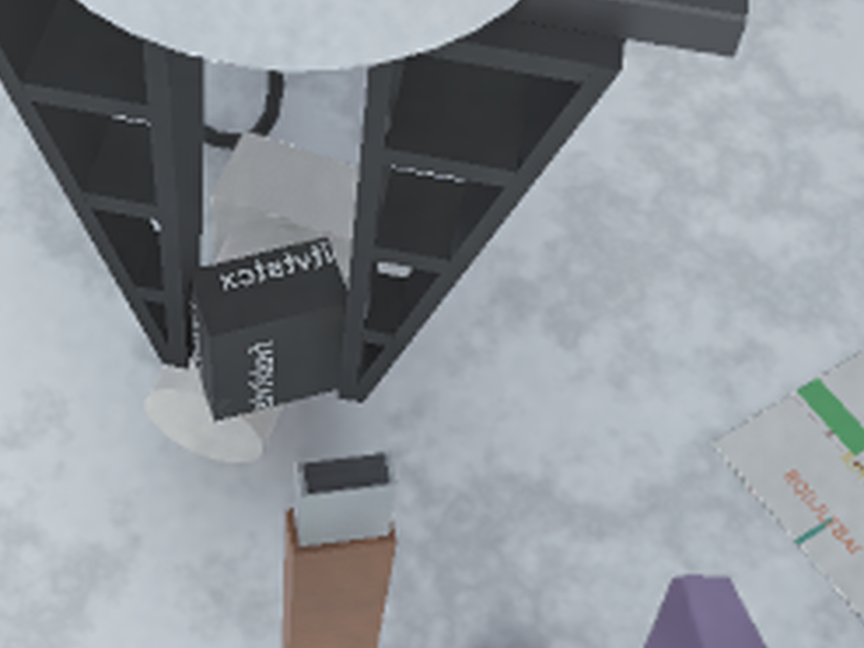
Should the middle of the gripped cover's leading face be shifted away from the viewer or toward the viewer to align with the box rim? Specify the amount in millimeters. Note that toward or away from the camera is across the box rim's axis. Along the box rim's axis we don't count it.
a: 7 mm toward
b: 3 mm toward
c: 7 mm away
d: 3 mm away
a
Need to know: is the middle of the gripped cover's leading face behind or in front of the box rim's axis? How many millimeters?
behind, 7 mm
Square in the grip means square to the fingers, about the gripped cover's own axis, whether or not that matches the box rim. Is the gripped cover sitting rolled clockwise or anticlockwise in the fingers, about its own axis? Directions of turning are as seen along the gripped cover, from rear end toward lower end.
anticlockwise
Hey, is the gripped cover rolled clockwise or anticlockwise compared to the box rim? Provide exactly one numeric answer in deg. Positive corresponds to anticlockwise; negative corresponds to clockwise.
9
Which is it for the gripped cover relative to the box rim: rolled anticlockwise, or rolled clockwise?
anticlockwise
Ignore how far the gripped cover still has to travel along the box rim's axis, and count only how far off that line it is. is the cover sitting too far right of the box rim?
no
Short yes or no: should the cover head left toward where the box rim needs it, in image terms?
No
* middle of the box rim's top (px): (346, 473)
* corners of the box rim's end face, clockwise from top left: (296, 462), (390, 450), (397, 485), (302, 496)
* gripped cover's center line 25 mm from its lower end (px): (269, 289)
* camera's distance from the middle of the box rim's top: 27.0 cm
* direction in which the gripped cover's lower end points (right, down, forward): [-0.02, 0.46, 0.89]
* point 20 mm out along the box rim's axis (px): (352, 417)
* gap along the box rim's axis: 20 mm
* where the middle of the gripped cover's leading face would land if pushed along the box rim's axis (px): (268, 432)
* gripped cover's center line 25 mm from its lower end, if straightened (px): (269, 289)
